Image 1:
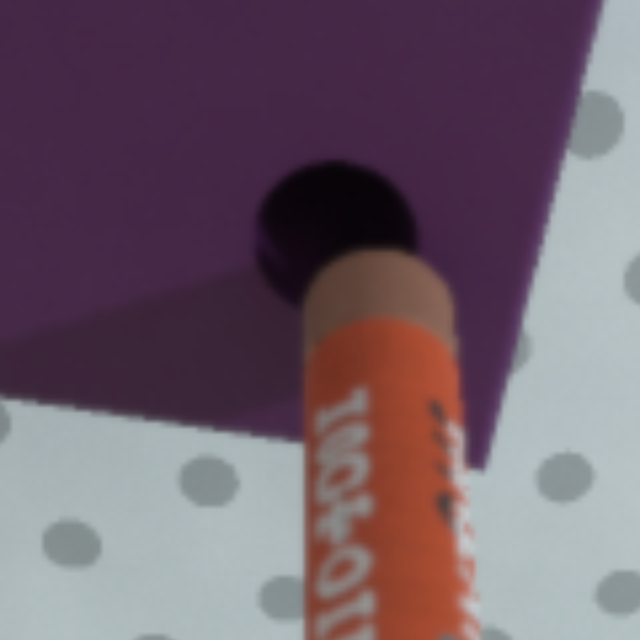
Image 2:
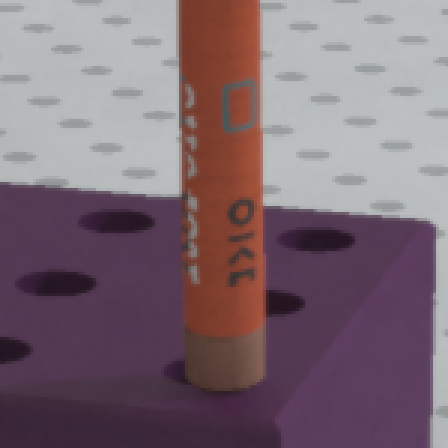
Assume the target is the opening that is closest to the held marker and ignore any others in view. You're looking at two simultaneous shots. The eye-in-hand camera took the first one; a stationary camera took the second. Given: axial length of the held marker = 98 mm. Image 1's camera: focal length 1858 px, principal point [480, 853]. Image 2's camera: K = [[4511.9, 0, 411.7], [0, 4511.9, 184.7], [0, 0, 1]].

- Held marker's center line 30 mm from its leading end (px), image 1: [388, 562]
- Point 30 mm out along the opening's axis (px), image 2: [207, 178]
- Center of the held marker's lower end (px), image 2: [225, 378]

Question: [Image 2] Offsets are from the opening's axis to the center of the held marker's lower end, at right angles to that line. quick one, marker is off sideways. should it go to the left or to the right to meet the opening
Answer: to the left

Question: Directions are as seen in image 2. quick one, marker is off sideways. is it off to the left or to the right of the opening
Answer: to the right
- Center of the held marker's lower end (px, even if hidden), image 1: [378, 308]

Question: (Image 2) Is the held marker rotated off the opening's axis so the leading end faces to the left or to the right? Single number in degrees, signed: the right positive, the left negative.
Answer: 1

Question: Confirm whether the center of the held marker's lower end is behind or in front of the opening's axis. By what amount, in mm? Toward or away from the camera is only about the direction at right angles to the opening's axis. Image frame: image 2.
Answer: In front, 5.4 mm

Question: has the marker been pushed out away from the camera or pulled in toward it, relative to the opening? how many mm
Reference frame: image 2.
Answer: pulled in toward the camera, 5.4 mm
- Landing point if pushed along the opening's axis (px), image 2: [225, 383]
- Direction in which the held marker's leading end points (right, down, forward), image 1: [-0.06, -0.77, 0.63]
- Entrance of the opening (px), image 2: [206, 371]
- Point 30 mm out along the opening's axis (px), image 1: [345, 442]
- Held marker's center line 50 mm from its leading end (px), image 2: [220, 66]

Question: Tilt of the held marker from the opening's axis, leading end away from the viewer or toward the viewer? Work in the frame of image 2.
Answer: Away

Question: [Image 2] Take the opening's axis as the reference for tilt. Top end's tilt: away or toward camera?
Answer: toward
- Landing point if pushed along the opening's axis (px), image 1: [377, 303]
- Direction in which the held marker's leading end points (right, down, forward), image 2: [0.00, 0.91, 0.42]
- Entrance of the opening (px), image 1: [336, 241]
